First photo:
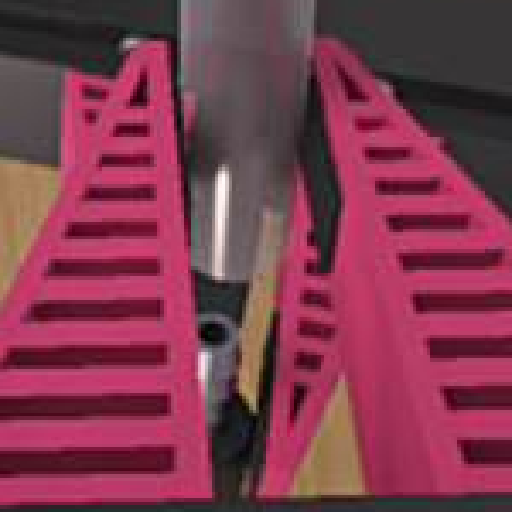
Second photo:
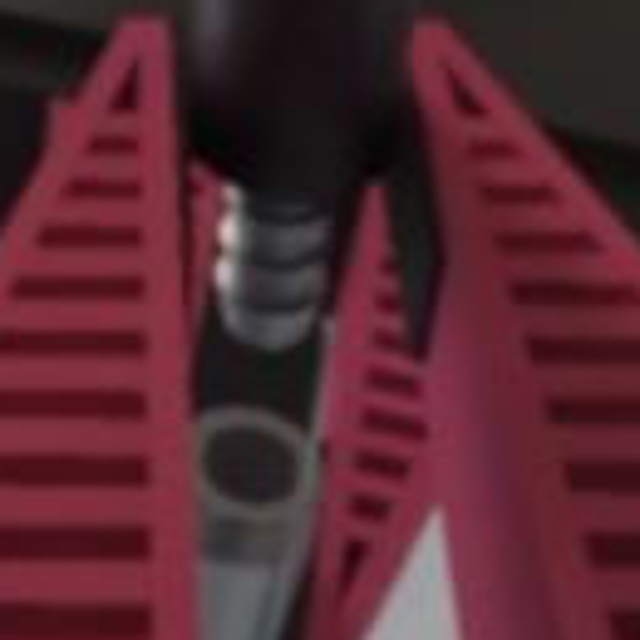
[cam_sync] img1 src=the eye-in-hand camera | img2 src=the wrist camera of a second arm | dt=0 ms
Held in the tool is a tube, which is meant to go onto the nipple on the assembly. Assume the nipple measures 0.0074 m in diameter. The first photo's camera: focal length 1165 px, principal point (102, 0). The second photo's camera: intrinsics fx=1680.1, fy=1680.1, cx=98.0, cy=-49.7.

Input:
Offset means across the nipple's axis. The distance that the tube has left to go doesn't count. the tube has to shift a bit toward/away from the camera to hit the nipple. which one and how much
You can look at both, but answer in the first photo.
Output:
away, 2.6 mm
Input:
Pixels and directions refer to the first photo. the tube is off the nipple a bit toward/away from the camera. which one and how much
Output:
toward, 2.6 mm
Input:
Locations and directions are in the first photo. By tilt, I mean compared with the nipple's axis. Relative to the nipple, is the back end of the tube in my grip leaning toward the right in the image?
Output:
No
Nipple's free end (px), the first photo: (213, 333)
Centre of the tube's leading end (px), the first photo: (234, 239)
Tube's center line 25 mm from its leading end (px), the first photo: (245, 40)
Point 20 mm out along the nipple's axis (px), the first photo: (234, 205)
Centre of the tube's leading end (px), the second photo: (251, 464)
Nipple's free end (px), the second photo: (266, 316)
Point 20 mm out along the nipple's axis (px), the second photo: (244, 511)
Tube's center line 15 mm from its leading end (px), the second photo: (221, 590)
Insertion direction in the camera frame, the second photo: [0.03, -0.85, -0.53]
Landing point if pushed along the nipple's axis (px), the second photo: (271, 290)
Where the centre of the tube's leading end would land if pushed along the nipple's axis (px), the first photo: (215, 353)
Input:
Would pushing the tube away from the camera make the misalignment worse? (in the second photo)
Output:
Yes
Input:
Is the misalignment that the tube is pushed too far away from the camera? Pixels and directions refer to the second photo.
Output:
Yes
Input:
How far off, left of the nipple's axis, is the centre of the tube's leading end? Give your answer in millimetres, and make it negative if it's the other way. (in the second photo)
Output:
-0.1
